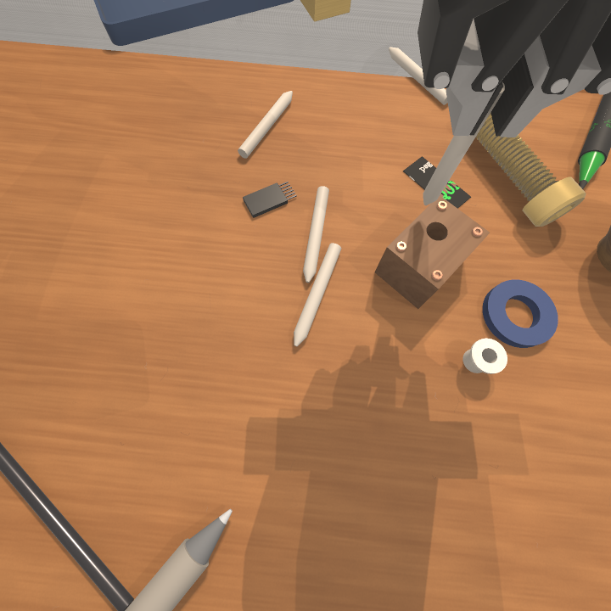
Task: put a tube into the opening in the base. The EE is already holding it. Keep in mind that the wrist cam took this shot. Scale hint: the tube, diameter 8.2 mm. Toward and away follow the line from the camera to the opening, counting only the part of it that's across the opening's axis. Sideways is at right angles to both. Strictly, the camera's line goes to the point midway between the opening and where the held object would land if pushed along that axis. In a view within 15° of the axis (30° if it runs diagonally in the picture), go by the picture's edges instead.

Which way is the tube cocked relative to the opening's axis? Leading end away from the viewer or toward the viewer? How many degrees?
0 degrees
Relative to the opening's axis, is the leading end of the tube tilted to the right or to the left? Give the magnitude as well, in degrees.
0 degrees
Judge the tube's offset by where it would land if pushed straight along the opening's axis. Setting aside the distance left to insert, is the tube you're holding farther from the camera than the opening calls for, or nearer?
Farther
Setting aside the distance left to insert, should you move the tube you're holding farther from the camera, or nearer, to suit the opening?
Nearer
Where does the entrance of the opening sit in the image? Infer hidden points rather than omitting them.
(437, 231)
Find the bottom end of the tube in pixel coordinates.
(425, 204)
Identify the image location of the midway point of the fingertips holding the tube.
(479, 113)
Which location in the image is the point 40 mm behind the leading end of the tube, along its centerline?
(457, 148)
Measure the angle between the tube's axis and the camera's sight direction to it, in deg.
40 degrees
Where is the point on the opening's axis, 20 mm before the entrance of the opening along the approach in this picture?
(452, 210)
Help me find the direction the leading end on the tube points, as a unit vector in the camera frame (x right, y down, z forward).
[-0.02, 0.34, 0.94]
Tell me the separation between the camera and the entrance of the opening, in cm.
21.1 cm
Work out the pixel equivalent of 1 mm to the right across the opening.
1.8
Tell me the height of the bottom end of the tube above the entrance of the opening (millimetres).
8.4 mm
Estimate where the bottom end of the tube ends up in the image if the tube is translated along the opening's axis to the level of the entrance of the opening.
(420, 213)
